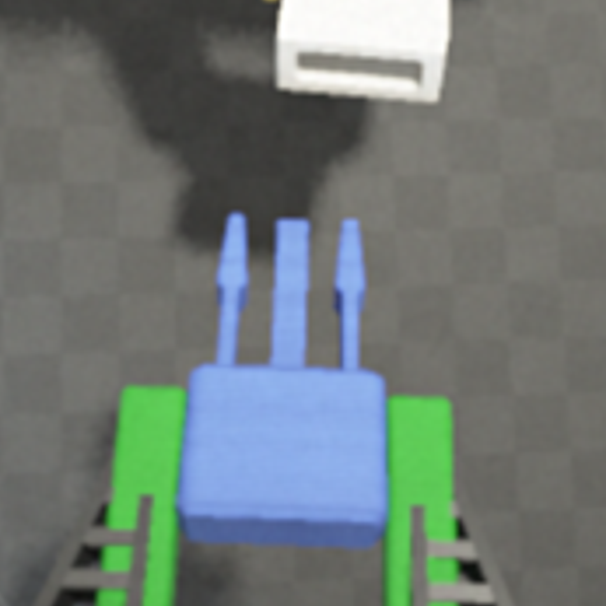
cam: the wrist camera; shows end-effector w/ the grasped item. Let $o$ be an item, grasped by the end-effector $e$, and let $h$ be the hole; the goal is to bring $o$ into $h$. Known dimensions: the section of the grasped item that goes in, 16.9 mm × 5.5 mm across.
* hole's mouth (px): (359, 70)
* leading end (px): (293, 231)
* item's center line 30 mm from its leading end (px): (283, 465)
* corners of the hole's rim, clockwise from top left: (296, 49), (425, 60), (421, 90), (295, 79)
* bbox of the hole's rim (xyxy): [295, 49, 425, 90]
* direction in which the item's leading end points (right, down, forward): [0.02, -0.74, 0.67]
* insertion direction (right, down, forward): [0.10, -0.75, 0.66]
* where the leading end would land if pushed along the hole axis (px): (313, 70)
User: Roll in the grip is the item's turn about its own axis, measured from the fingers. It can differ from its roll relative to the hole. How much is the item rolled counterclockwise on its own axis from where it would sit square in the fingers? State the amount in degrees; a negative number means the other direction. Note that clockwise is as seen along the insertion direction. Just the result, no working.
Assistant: 0.0
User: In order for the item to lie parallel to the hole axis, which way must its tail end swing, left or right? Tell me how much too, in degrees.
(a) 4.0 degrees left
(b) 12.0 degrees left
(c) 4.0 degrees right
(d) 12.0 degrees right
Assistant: a
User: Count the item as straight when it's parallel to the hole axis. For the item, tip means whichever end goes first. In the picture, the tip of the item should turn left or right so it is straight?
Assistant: right
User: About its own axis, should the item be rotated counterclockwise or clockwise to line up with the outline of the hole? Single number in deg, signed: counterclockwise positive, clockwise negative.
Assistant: 0.2
